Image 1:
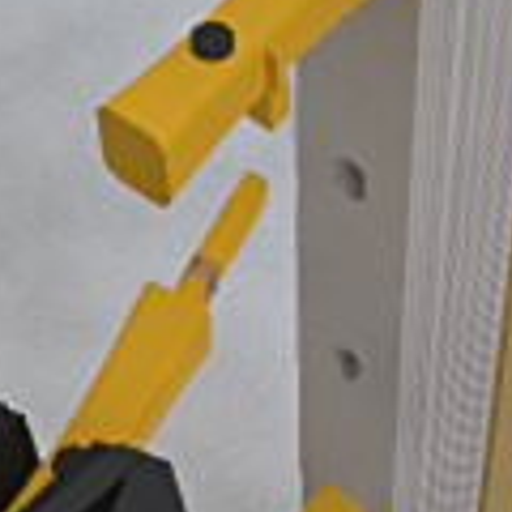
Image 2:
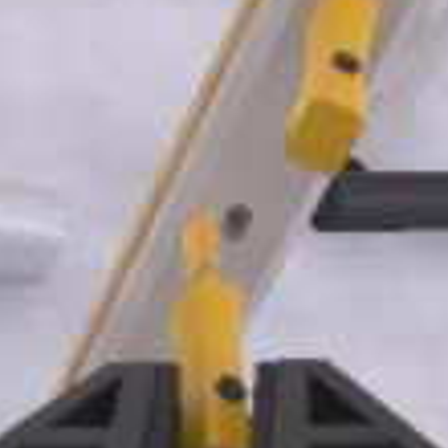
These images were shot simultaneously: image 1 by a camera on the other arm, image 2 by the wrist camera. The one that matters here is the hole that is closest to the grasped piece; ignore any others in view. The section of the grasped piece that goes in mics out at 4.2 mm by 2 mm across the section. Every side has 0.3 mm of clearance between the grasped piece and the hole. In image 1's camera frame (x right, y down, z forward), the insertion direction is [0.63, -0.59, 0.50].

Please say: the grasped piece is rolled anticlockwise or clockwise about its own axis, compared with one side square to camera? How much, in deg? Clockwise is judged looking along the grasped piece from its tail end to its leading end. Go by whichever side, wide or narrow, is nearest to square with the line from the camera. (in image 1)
Can't tell exactly from this view: somewhere between 2° clockwise and 32° anticlockwise. A closer look or another angle would help.

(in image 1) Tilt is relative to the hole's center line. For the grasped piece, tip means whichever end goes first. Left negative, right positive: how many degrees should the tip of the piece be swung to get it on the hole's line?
10°

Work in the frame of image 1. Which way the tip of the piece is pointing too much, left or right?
It points too much to the left.

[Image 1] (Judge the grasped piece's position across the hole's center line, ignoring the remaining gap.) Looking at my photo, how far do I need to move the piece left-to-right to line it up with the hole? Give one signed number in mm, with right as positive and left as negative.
+4.5 mm

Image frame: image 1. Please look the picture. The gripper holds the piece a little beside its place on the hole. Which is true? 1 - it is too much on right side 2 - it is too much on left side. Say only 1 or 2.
2

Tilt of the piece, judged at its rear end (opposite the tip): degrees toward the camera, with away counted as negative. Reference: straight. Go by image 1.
5°

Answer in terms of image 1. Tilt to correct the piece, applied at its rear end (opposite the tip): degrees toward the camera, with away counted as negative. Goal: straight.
-5°
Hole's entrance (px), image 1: (350, 179)
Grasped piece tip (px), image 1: (255, 188)
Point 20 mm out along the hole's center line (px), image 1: (173, 375)
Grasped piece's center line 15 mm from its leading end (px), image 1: (154, 356)
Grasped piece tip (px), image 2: (198, 226)
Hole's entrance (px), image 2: (235, 223)
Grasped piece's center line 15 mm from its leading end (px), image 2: (206, 330)
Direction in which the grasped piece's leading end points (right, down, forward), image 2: [-0.09, -0.57, 0.82]
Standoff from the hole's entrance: 5.8 mm
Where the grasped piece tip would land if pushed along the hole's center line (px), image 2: (206, 193)
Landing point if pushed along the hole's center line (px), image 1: (305, 135)
